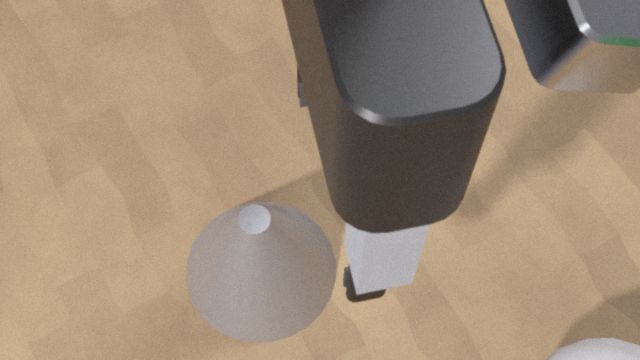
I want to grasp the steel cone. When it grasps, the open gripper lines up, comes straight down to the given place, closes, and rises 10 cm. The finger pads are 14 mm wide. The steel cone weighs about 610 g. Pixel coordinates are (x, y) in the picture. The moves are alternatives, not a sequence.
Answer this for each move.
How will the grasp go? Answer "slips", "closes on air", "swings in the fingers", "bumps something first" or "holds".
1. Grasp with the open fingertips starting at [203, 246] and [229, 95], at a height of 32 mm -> bumps something first
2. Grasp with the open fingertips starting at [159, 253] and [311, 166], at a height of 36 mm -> slips
